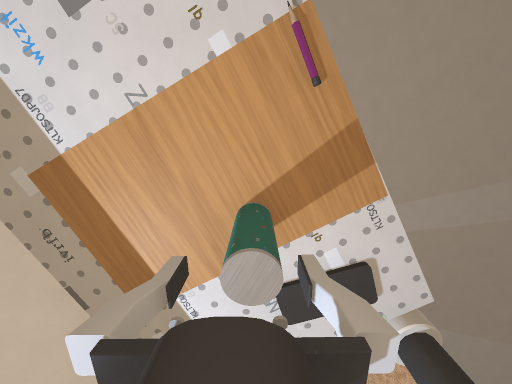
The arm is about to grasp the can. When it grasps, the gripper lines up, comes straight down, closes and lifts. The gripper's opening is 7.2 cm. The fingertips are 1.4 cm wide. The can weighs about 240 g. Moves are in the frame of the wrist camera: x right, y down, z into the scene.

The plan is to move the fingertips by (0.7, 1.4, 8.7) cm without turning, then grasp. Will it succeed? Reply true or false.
true

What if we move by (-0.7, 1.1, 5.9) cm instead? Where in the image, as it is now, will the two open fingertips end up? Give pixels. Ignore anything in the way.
(201, 254) and (277, 253)

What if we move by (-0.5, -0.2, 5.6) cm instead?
(202, 241) and (279, 240)

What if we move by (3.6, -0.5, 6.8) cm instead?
(247, 235) and (319, 234)
